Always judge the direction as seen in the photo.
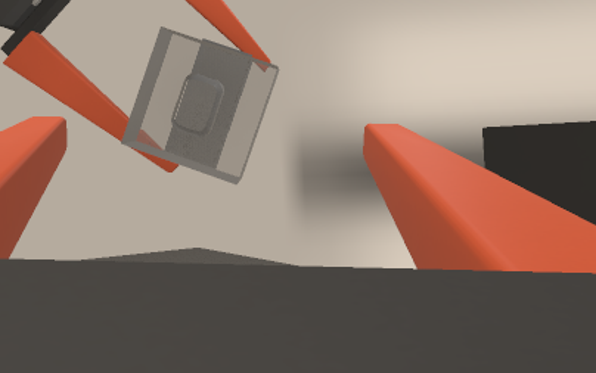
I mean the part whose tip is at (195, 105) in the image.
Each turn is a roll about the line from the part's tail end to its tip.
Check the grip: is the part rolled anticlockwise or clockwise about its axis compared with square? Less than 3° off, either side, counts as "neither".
anticlockwise
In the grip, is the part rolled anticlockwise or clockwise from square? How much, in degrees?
anticlockwise, 23°
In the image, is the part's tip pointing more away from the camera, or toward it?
toward
